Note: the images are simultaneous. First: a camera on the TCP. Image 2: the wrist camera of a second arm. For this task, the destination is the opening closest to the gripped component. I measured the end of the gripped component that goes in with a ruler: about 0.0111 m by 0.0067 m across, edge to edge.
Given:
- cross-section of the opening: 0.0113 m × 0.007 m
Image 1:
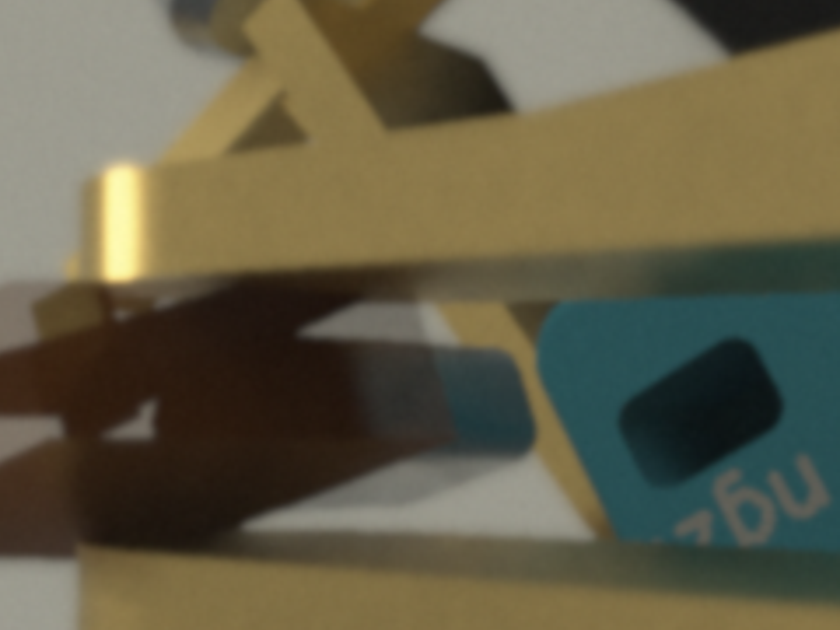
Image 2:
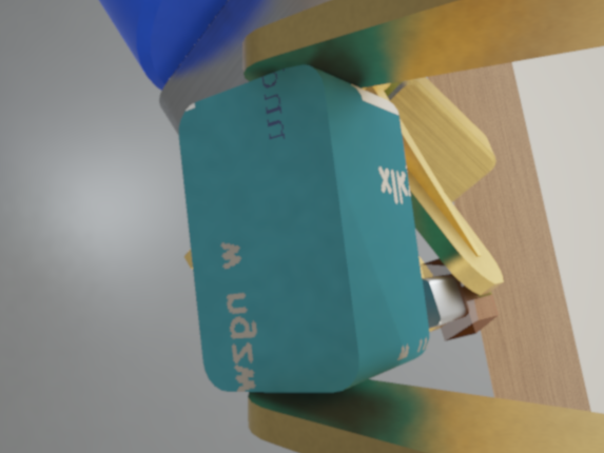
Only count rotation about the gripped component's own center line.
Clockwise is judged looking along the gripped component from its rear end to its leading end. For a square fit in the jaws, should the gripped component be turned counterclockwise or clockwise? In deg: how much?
20° clockwise
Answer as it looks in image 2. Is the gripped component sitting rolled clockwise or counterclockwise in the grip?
Clockwise
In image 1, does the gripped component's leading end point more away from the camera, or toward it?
Away
